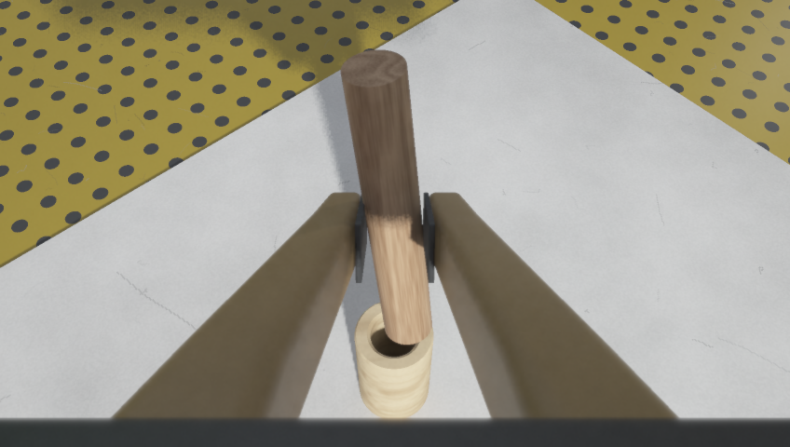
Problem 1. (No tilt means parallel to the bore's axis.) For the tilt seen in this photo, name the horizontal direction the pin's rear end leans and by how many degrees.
Left, 6°
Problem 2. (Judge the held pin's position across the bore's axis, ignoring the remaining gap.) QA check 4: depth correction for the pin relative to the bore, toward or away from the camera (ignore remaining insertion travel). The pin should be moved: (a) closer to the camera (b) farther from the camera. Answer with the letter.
b
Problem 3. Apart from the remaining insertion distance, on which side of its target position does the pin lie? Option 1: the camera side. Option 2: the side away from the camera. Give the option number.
1
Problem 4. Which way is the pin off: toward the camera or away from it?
Toward the camera, 1.3 mm.
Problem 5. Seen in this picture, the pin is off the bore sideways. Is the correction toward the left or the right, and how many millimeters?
Toward the left, 3.4 mm
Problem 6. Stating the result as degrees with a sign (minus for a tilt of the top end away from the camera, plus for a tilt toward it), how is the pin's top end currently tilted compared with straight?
-10°
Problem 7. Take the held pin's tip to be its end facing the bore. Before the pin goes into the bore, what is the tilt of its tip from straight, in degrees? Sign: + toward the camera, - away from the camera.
+10°
